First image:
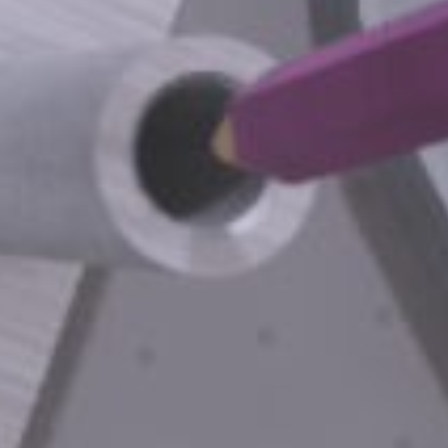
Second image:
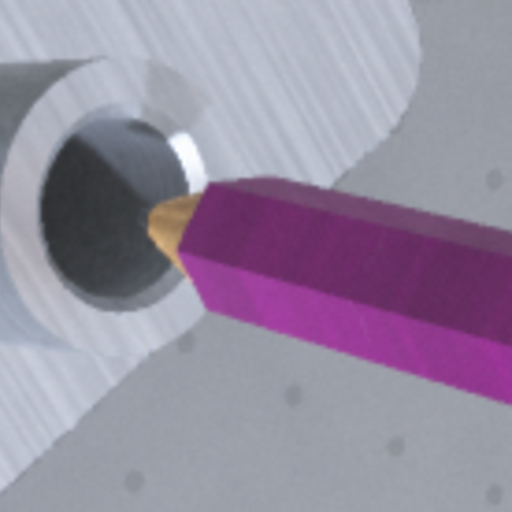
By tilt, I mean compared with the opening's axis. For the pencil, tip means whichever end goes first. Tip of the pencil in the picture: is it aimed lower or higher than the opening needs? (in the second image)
higher
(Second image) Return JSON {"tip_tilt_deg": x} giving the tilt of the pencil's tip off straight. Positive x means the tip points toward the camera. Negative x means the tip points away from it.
{"tip_tilt_deg": -4}
